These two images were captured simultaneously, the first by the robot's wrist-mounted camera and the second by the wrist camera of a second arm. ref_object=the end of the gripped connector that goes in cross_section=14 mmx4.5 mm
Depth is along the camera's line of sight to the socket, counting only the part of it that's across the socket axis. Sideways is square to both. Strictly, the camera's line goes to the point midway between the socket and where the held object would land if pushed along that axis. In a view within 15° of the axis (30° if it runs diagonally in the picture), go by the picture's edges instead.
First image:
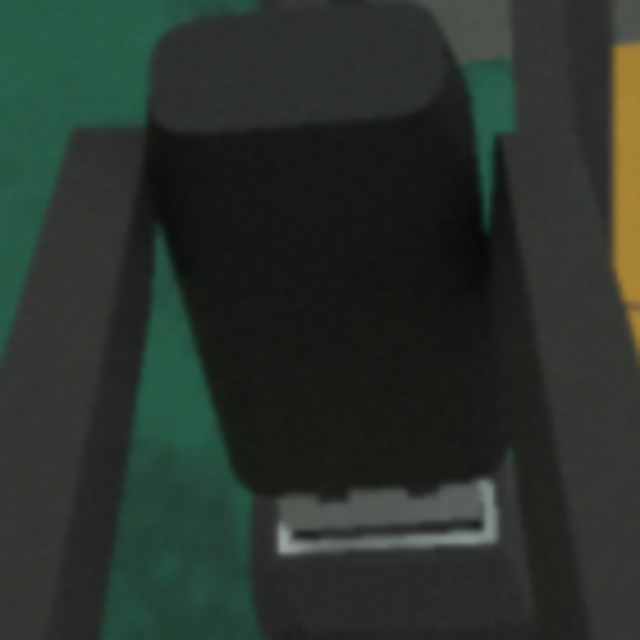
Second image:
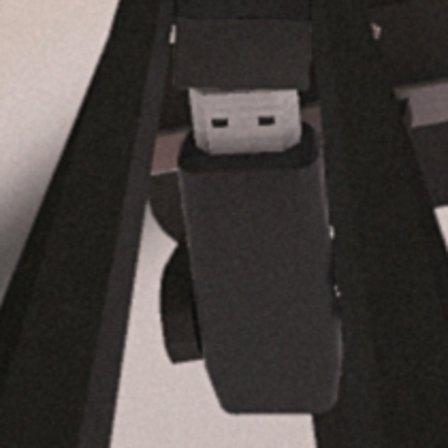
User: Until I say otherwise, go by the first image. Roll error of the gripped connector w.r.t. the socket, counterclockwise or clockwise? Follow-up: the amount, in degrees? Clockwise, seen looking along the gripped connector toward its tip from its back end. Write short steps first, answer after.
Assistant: Across its tip, its midline runs from (285, 502) to (480, 488)
Matched to the socket, that would run from (286, 494) to (481, 496)
So it's rolled about 5° counterclockwise
Final answer: 5° counterclockwise
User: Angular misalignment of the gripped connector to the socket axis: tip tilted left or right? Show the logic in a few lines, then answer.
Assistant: Tip at (382, 495)
30 mm back along its center line: (331, 244)
If it were straight, that would be at (269, 248)
The difference has a component of 57.9 px right
At about 16.27 px/mm, that's 57.9 / 16.27 = 3.6 mm
Its back end leans asin(3.6 / 30) = 7° that way, so its tip points left
Final answer: left
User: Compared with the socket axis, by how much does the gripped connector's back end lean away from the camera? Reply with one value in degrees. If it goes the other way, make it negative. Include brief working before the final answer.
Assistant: Tip at (382, 495)
30 mm back along its center line: (331, 244)
If it were straight, that would be at (269, 248)
The difference has a component of 22.3 px toward the camera
At about 13.26 px/mm, that's 22.3 / 13.26 = 1.7 mm
Its back end leans asin(1.7 / 30) = 3° that way, so its tip points away from the camera
Final answer: -3
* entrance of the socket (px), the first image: (386, 504)
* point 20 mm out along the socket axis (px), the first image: (315, 349)
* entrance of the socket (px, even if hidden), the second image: (241, 73)
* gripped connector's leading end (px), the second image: (241, 81)
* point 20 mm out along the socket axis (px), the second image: (238, 208)
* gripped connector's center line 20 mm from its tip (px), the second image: (257, 215)
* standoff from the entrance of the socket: 1.2 mm
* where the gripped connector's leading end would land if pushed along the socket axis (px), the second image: (241, 73)
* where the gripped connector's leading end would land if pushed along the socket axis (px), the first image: (386, 504)
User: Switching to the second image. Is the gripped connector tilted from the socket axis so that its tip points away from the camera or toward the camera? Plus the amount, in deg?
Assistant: 0°
